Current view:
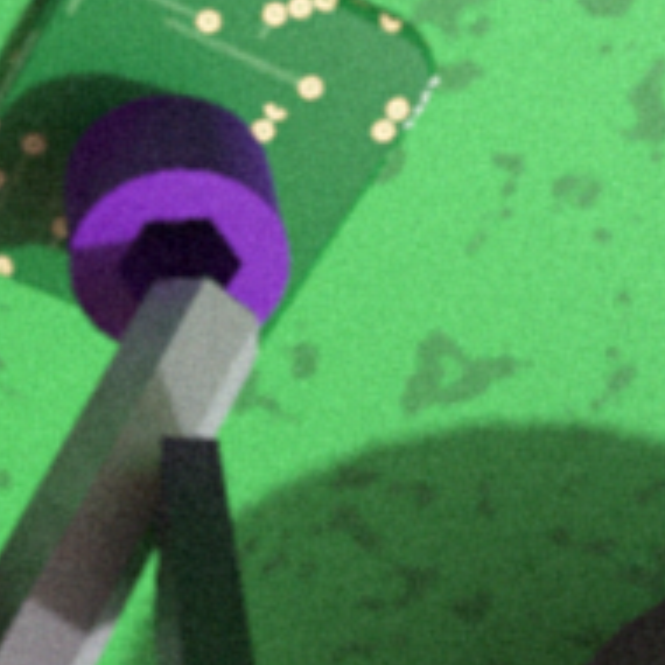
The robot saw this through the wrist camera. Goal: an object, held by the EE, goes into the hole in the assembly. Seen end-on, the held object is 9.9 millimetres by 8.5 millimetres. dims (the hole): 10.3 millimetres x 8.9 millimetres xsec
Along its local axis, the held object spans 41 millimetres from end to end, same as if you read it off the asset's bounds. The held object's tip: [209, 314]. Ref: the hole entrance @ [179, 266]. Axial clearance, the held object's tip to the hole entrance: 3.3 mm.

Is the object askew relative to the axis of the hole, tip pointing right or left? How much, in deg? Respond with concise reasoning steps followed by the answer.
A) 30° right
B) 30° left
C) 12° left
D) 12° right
Tip at [209, 314]
30 mm back along its center line: [39, 623]
If it were straight, that would be at [249, 567]
The difference has a component of 221.1 px left
At about 14.82 px/mm, that's 221.1 / 14.82 = 14.9 mm
Its rear end leans asin(14.9 / 30) = 30° that way, so its tip points right
=> A
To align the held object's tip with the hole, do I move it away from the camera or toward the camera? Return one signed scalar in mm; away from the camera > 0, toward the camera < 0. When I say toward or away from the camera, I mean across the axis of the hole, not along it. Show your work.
Tip at [209, 314], hole at [179, 266]
Gap along the axis ≈ 3.3 mm
Pushed straight in, it lands at [205, 290]
Its miss has a component of 27.8 px away from the camera
Scale that way ≈ 10.69 px/mm
Offset = 27.8 / 10.69 = 2.6 mm
=> -2.6
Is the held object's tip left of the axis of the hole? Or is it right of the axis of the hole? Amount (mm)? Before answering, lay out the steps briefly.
Tip at [209, 314], hole at [179, 266]
Gap along the axis ≈ 3.3 mm
Pushed straight in, it lands at [205, 290]
Its miss has a component of 22.4 px right
Scale that way ≈ 12.68 px/mm
Offset = 22.4 / 12.68 = 1.8 mm
=> right, 1.8 mm
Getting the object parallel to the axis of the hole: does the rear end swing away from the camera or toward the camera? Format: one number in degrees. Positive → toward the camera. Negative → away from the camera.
+14
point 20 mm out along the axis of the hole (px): [200, 417]
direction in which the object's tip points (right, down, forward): [0.45, -0.65, 0.61]
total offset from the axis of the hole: 3.1 mm
